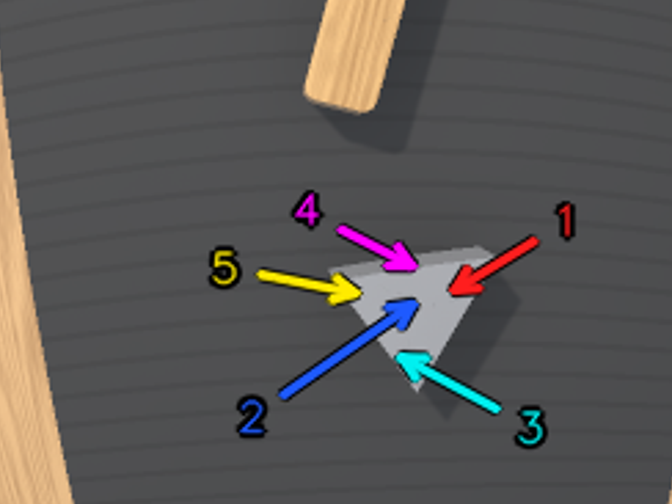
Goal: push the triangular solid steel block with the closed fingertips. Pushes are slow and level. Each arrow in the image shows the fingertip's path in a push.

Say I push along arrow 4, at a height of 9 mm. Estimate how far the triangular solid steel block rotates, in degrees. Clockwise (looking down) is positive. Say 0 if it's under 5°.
13

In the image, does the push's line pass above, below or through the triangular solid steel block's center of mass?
Above it

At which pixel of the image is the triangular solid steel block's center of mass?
(410, 302)

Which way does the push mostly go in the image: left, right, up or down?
right

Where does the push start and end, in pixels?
From (341, 229) to (412, 266)
